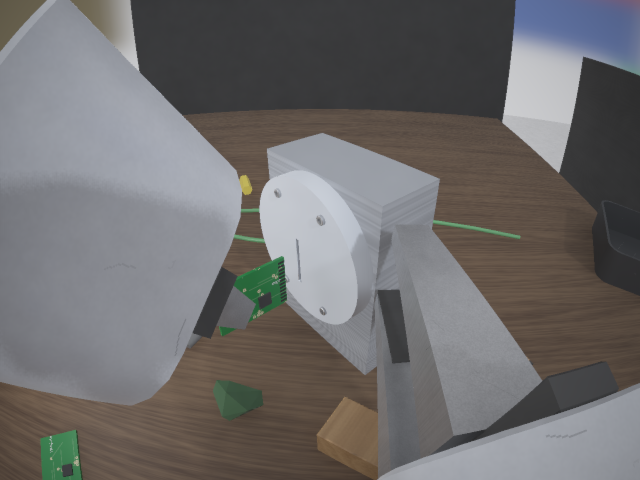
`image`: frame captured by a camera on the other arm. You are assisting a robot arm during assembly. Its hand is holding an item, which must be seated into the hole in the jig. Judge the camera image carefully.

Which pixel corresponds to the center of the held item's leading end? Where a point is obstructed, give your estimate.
(284, 279)
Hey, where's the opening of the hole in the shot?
(298, 261)
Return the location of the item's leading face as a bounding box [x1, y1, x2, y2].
[282, 255, 287, 300]
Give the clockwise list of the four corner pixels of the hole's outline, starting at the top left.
(295, 238), (298, 240), (301, 282), (298, 280)
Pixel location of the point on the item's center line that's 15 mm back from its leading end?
(259, 292)
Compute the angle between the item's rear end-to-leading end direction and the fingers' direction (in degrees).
51
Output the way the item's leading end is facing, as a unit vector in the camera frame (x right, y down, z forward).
[0.73, -0.34, 0.60]
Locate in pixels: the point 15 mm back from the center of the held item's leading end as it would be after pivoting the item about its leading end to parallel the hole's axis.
(258, 292)
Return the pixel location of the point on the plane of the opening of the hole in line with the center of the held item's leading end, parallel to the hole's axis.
(304, 269)
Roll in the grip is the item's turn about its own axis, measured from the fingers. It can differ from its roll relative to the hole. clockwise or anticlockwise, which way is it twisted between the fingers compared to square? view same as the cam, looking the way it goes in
clockwise
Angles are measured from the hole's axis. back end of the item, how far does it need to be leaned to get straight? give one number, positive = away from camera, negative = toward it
+6°
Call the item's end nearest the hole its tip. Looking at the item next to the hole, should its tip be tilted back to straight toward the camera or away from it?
Its tip should be tilted back toward the camera.
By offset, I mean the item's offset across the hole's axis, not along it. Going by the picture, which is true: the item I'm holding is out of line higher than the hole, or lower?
lower
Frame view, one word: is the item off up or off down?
down
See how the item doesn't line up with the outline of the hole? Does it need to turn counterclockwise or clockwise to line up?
clockwise
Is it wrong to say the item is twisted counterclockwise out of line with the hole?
No
